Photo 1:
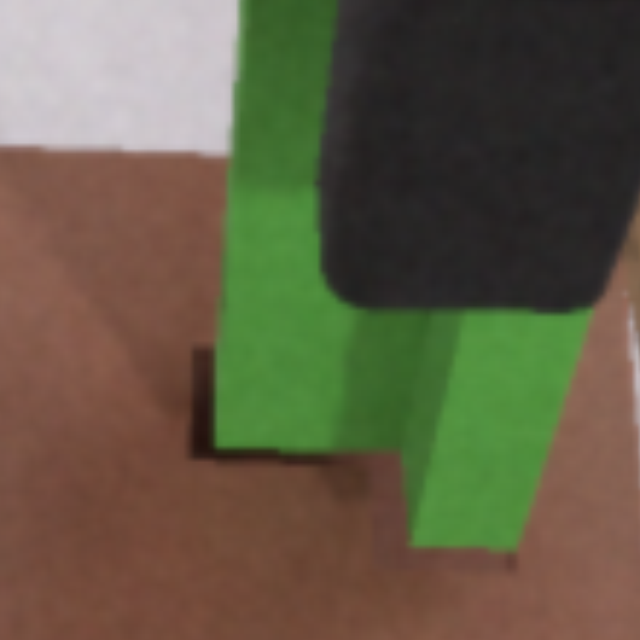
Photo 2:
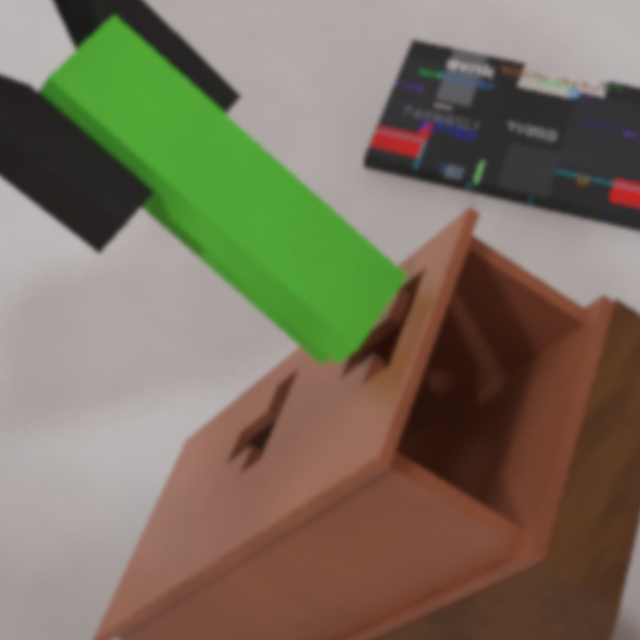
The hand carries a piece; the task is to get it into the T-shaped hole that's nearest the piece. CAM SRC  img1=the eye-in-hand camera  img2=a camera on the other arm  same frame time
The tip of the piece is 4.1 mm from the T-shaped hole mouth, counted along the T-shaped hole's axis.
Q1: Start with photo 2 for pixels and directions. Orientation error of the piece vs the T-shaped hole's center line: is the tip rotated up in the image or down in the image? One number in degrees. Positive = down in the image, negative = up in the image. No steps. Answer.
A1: 9

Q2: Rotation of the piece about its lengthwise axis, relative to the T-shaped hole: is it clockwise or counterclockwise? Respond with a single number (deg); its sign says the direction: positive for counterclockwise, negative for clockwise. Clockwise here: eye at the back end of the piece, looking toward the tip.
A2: 2

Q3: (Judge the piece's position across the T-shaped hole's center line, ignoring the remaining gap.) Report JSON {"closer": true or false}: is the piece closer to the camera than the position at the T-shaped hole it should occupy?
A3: {"closer": true}

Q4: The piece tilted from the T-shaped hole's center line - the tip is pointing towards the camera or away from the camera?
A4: Towards
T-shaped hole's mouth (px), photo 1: [348, 409]
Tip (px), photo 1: [357, 413]
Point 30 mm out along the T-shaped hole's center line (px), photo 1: [394, 230]
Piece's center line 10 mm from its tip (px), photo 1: [371, 332]
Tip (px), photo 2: [355, 333]
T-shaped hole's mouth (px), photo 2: [377, 338]
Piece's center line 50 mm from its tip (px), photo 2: [135, 140]
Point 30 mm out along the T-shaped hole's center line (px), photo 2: [231, 247]
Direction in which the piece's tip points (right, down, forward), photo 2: [0.75, 0.66, 0.08]
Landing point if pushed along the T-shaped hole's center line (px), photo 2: [374, 345]
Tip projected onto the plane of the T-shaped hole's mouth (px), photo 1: [352, 433]

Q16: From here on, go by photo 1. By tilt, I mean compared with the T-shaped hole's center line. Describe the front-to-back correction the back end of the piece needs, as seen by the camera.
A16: Leaning toward the camera

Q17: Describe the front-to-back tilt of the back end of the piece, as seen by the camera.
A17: Leaning away from the camera
